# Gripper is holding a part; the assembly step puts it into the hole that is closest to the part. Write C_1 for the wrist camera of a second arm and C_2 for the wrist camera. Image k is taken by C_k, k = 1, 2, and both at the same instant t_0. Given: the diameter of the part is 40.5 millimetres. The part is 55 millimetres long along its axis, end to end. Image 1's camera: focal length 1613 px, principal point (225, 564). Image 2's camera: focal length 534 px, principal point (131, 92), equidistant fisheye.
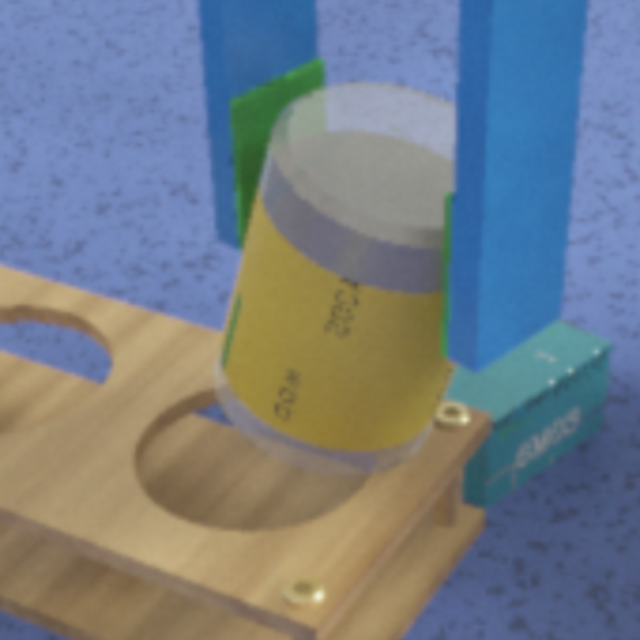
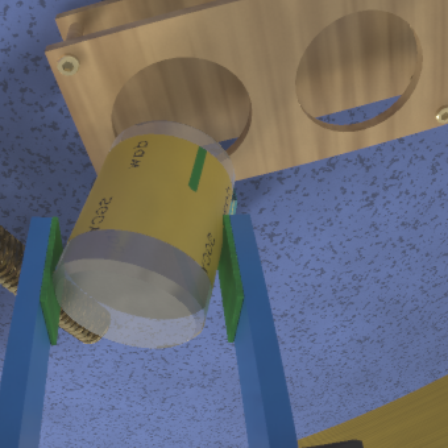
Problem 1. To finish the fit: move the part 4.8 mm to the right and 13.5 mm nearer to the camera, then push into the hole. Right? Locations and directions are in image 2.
No. Swing the part's tail end 16° to the right and 3° nearer to the camera, pivoting on its leading end. Then make that move, and slide it straight in.
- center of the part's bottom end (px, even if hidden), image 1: (321, 400)
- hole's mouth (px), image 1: (254, 452)
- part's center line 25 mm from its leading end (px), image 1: (355, 295)
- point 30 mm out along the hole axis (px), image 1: (245, 311)
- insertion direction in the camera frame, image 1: [0.06, 0.74, 0.67]
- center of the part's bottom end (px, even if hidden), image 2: (172, 166)
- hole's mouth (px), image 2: (182, 119)
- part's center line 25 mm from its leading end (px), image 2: (153, 226)
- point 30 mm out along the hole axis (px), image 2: (190, 184)
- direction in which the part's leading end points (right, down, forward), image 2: [0.27, -0.58, 0.77]
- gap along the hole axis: 5.6 mm
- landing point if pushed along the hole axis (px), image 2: (171, 155)
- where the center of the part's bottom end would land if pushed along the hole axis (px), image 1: (322, 425)
